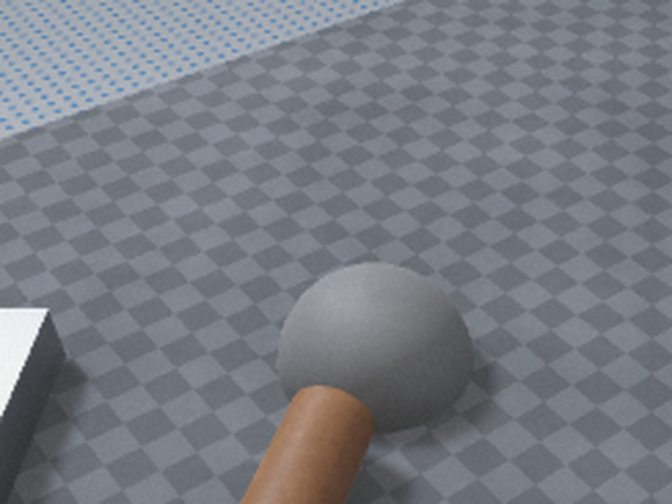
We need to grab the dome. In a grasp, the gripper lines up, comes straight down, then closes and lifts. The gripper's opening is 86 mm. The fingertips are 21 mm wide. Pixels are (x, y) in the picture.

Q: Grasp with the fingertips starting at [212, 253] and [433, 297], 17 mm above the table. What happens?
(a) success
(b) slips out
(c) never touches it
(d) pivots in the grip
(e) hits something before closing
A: e
